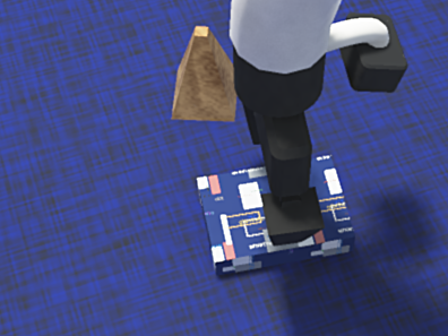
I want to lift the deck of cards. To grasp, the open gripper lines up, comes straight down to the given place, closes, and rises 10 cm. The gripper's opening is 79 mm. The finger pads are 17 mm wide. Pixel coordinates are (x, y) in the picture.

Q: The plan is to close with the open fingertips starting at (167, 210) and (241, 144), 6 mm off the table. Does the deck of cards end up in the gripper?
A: No
